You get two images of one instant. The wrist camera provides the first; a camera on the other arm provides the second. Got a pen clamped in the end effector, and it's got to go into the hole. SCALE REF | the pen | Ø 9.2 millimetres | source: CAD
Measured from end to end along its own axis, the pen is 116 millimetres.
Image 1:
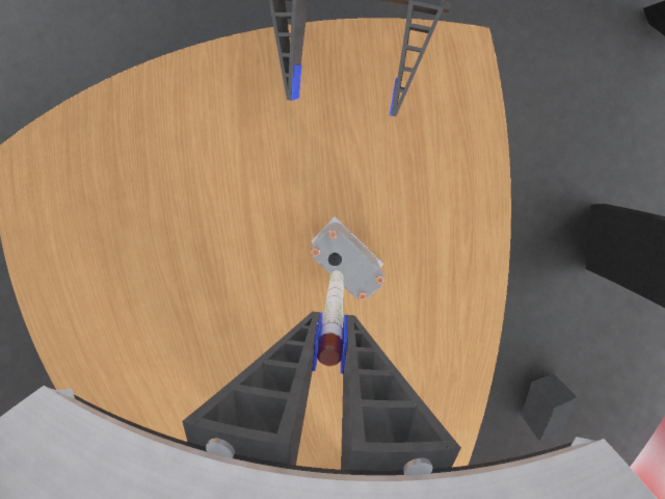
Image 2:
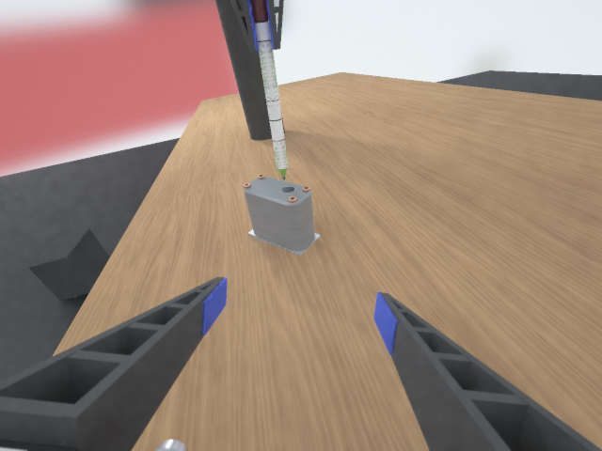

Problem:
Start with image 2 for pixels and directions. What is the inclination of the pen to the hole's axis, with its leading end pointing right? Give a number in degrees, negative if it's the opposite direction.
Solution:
0

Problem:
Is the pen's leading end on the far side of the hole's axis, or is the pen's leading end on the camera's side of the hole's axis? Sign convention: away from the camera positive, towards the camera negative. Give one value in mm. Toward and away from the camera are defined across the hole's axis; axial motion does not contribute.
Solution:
+9

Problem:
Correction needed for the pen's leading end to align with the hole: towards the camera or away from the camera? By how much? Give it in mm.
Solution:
towards, 9 mm
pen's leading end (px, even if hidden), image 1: [337, 272]
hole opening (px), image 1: [334, 259]
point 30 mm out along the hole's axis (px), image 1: [333, 270]
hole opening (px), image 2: [288, 189]
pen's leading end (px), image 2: [284, 179]
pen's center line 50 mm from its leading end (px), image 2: [275, 117]
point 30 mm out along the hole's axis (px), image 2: [283, 153]
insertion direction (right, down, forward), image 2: [0.09, 0.80, 0.59]
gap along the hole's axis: 4 mm
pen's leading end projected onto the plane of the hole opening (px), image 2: [284, 184]
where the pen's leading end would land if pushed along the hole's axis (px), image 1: [337, 271]
